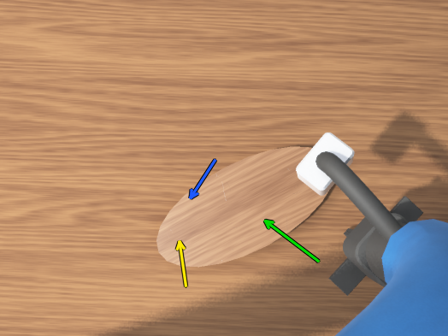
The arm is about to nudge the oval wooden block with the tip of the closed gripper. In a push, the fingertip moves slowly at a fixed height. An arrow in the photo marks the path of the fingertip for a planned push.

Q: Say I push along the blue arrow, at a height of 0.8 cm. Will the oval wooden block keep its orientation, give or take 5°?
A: No

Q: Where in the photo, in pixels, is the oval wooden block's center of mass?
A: (245, 206)

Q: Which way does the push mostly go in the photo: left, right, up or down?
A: down

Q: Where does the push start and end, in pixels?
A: From (215, 160) to (190, 197)
